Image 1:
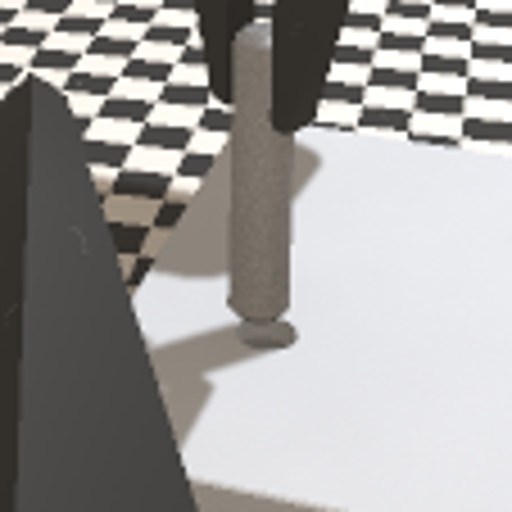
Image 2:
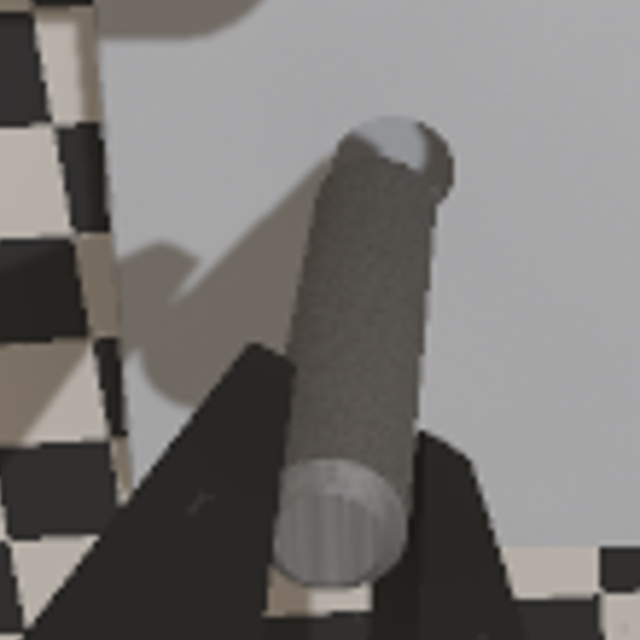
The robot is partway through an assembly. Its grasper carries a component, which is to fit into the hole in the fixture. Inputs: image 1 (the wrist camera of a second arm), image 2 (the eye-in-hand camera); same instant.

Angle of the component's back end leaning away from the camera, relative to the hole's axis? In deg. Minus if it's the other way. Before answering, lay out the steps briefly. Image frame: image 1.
Tip at [258, 314]
30 mm back along its center line: [263, 112]
If it were straight, that would be at [265, 119]
The difference has a component of 8.3 px further from the camera
At about 3.04 px/mm, that's 8.3 / 3.04 = 2.7 mm
Its back end leans asin(2.7 / 30) = 5° that way, so its tip points nearer to the camera
Final answer: 5
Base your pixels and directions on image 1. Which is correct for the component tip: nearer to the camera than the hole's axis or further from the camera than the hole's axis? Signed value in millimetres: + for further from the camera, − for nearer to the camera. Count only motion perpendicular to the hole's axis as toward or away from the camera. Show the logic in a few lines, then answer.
Image 1: tip at [258, 314], hole at [266, 333]
Image 2: tip at [376, 202], hole at [393, 170]
Let g be the gap along the axis, d the offset away from image 1's camera, and s the offset to the right in image 1
s ≈ -1.3 mm
In image 1 it looks 2.5 mm out along the axis: 0.86 g + 0.52 d = 2.5
In image 2 it looks 2.4 mm out along the axis: 0.51 g - 0.83 d - 0.23 s = 2.4
Solving: g = 3.2 mm, d = -0.5 mm
Final answer: -0.5
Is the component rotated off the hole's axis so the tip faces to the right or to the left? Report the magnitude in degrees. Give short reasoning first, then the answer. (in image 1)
Tip at [258, 314]
30 mm back along its center line: [263, 112]
If it were straight, that would be at [265, 119]
The difference has a component of 2.4 px to the left
At about 7.17 px/mm, that's 2.4 / 7.17 = 0.3 mm
Its back end leans asin(0.3 / 30) = 1° that way, so its tip points to the right
Final answer: 1° right
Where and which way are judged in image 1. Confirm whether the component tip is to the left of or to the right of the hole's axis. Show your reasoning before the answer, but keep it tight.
Tip at [258, 314], hole at [266, 333]
Gap along the axis ≈ 3.3 mm
Pushed straight in, it lands at [257, 334]
Its miss has a component of 9.0 px to the left
Scale that way ≈ 7.0 px/mm
Offset = 9.0 / 7.0 = 1.3 mm
Final answer: left
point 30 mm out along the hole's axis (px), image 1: [274, 140]
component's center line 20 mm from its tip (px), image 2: [356, 341]
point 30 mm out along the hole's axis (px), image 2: [380, 416]
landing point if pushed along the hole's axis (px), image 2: [377, 179]
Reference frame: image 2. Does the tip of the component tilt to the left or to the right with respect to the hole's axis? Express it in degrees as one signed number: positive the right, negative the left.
2
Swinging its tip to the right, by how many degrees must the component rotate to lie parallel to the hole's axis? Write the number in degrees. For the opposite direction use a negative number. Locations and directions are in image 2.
-2
